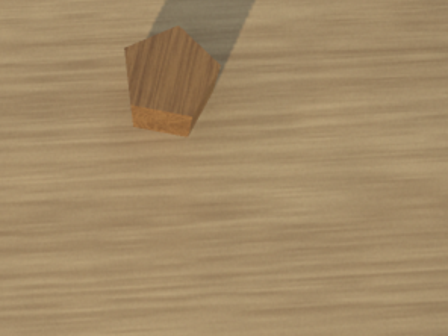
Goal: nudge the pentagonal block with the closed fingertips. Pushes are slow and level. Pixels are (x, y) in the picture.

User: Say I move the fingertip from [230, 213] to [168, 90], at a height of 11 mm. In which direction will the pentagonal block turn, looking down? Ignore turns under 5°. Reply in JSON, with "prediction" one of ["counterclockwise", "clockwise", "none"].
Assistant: {"prediction": "none"}
